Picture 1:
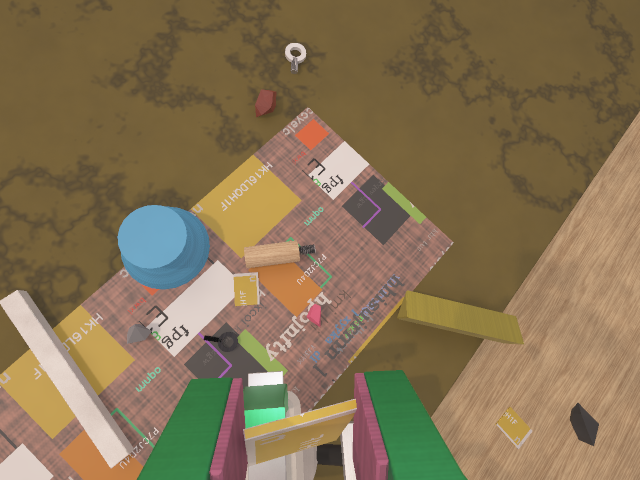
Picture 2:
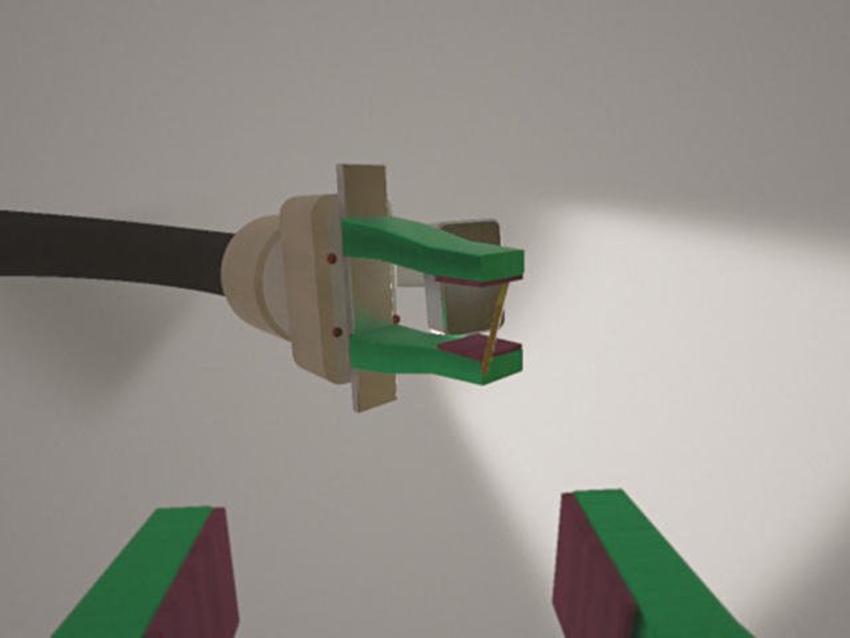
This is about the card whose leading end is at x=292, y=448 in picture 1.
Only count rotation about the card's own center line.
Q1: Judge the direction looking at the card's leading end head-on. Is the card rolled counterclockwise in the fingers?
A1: No
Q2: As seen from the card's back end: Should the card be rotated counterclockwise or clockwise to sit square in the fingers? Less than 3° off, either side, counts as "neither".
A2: Clockwise
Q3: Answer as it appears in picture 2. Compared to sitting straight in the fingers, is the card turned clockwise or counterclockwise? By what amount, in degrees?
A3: Clockwise, 13°
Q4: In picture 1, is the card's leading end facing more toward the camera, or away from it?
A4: Away
